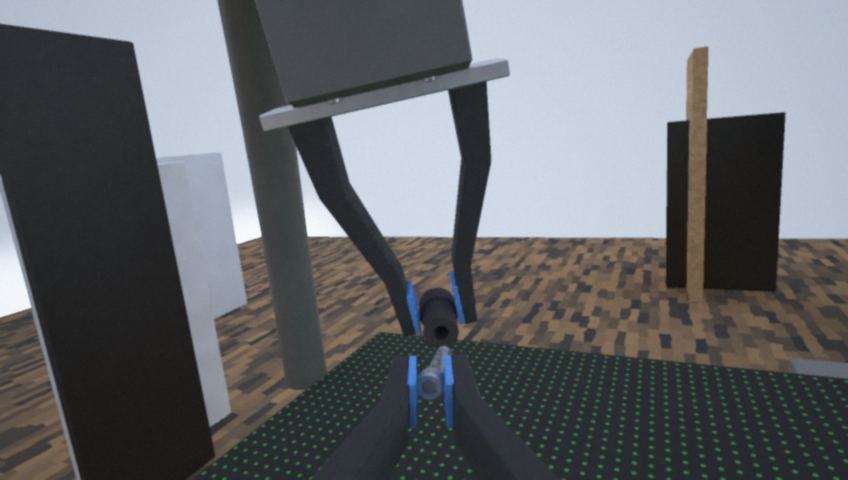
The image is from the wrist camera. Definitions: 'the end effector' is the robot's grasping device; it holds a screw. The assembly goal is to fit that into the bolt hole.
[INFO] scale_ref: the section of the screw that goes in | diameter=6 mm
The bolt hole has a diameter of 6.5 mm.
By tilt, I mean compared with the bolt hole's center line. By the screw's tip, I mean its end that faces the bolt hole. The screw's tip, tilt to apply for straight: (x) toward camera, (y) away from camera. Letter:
x
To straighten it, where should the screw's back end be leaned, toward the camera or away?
It should be leaned away from the camera.
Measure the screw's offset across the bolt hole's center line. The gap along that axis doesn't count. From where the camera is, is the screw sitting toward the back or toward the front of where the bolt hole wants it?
back
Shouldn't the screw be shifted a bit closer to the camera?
Yes
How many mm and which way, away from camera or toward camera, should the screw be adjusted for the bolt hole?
3.1 mm toward the camera.
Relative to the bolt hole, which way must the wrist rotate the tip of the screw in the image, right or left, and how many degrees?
Left, 11 degrees
